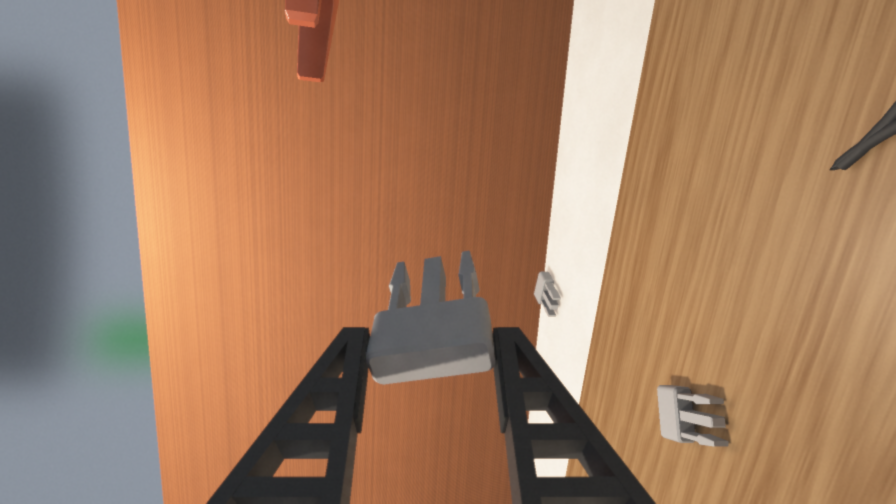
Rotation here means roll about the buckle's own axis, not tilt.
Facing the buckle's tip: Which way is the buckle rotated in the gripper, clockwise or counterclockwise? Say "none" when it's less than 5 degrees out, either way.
Clockwise
